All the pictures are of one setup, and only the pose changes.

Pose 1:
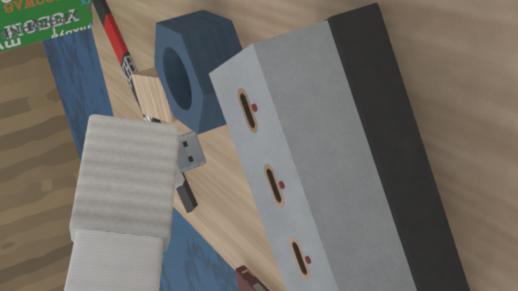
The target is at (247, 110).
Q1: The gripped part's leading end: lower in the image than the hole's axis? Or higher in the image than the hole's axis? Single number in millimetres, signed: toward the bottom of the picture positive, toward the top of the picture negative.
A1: 4.2
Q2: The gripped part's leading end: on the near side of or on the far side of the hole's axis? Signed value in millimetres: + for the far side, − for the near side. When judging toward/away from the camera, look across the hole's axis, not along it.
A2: 0.5
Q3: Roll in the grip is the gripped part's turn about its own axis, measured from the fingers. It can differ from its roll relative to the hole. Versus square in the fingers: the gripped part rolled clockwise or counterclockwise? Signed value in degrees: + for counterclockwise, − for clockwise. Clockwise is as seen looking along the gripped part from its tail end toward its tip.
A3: -27
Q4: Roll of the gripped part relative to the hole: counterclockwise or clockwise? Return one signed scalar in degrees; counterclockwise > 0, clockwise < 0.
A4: 0
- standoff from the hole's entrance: 14.3 mm

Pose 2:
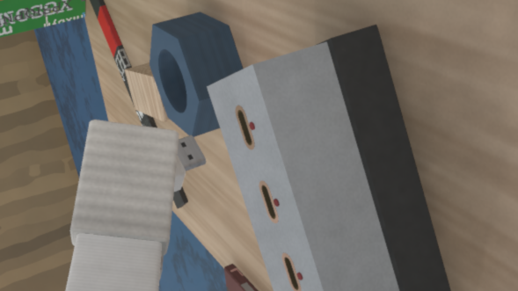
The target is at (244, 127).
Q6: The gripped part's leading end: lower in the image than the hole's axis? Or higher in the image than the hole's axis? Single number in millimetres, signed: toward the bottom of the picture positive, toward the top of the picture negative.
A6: 1.2
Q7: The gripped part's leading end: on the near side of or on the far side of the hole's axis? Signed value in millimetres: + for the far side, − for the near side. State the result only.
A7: 2.6
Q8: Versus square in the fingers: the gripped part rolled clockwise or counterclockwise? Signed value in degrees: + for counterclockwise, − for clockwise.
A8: 0
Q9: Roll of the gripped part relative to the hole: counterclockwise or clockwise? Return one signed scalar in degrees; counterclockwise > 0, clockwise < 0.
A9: 29
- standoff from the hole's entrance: 12.2 mm

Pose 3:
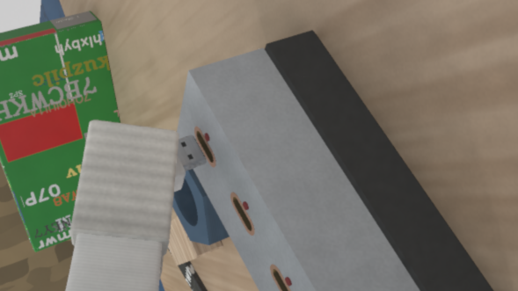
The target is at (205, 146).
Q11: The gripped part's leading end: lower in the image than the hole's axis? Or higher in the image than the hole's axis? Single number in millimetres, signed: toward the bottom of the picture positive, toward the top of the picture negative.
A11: 0.0
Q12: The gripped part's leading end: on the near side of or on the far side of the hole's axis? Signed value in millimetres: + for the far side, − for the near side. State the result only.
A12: 0.0
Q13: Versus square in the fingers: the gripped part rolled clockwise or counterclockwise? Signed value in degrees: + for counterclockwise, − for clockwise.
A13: 0
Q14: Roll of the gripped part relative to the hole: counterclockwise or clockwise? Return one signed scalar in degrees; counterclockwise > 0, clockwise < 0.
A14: 0
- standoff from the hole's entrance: 1.7 mm

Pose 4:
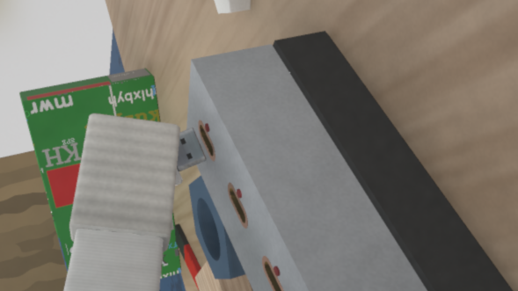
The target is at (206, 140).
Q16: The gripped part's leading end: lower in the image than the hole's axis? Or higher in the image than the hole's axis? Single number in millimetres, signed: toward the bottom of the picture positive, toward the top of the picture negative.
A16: 0.4
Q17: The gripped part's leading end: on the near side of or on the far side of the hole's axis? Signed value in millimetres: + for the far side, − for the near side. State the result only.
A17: -1.2
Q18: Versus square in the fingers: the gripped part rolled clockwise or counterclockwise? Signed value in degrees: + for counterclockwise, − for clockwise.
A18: -22
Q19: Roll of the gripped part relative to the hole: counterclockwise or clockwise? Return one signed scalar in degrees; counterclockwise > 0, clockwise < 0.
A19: -32
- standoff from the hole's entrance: 2.1 mm

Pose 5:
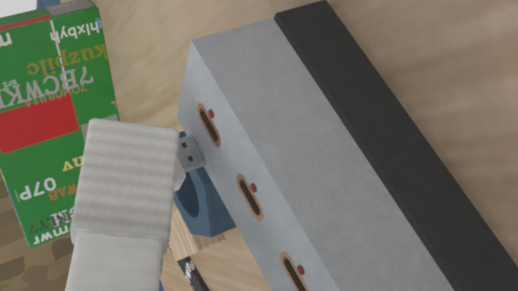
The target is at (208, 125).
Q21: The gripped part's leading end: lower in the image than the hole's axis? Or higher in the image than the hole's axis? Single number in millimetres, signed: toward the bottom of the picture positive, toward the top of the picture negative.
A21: 4.6
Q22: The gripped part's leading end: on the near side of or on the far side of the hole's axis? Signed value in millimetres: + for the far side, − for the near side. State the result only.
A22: 10.8
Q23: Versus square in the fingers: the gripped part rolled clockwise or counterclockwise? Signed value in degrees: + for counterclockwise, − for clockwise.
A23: -8
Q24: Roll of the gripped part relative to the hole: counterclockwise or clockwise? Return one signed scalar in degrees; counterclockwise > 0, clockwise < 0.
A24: -8
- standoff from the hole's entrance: 0.2 mm

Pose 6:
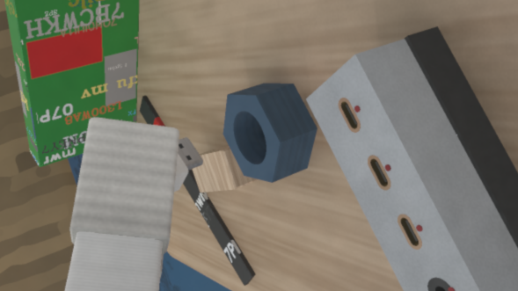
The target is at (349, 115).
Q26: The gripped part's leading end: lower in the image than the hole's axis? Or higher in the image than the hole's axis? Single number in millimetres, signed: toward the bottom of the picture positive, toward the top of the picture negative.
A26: -5.2
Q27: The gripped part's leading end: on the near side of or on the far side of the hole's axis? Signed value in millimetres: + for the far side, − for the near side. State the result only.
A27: -5.9
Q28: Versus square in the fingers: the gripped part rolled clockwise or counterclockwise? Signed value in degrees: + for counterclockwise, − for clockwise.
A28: -1
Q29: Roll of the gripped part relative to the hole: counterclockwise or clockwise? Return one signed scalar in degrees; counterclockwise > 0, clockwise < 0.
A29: 12
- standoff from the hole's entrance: 54.9 mm
